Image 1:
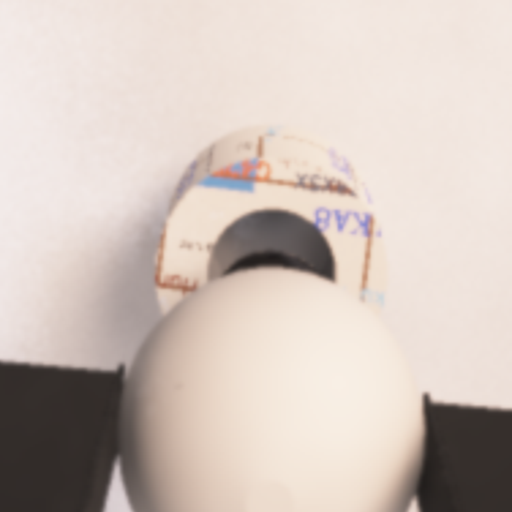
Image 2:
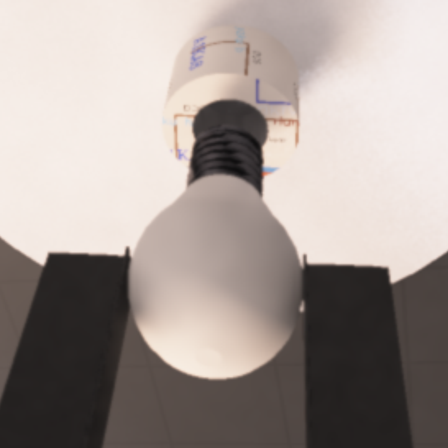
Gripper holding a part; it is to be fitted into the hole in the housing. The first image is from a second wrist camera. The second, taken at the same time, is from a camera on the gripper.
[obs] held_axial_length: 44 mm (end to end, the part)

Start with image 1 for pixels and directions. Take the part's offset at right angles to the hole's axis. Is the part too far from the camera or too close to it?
Too far from the camera, by 1.3 mm.
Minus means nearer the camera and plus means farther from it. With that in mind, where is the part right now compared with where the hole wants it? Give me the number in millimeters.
+1.3 mm
